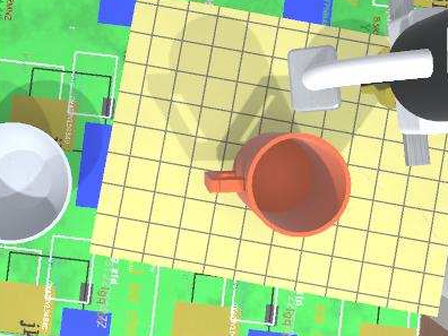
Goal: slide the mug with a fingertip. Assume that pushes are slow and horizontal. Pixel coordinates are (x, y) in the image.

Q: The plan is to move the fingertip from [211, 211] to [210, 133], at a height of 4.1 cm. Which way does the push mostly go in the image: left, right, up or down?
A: up

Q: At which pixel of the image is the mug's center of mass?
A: [276, 178]

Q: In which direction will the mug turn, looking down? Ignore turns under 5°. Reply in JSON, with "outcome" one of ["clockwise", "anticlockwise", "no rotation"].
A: {"outcome": "clockwise"}
